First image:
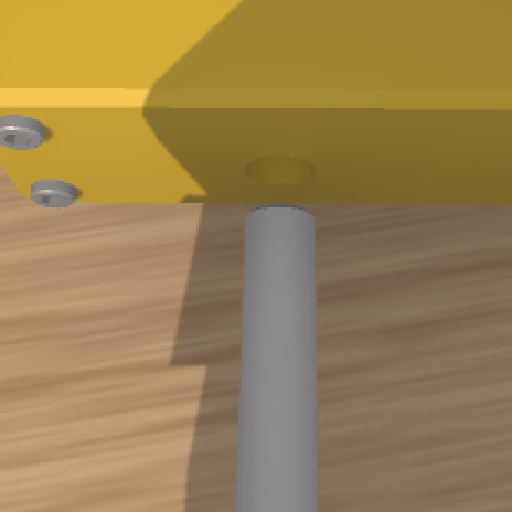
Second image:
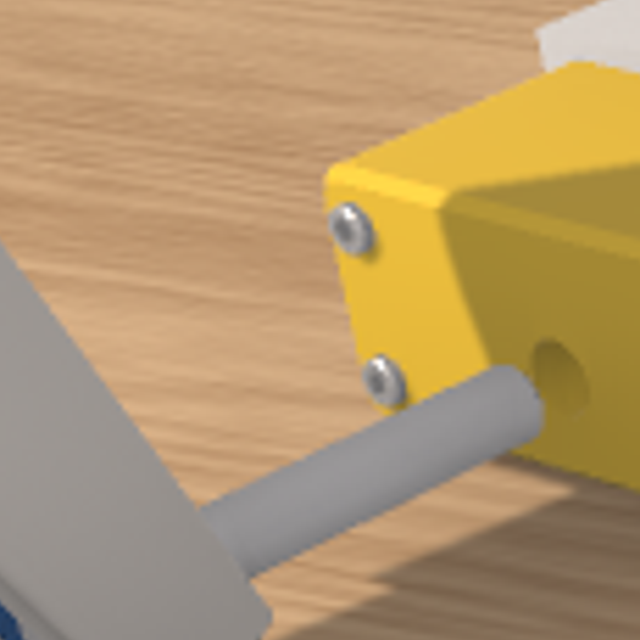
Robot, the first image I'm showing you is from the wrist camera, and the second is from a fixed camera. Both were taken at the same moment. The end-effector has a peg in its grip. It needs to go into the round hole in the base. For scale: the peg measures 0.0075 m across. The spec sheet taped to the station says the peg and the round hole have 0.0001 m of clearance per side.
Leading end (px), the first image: [280, 214]
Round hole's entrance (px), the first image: [280, 170]
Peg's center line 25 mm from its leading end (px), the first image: [277, 467]
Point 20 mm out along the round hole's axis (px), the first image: [279, 357]
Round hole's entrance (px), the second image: [560, 378]
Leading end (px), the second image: [520, 399]
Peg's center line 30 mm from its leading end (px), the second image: [268, 522]
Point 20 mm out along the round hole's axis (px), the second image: [397, 458]
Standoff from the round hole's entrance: 0.005 m
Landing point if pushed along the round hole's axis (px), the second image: [560, 379]
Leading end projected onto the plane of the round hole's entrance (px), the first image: [280, 170]
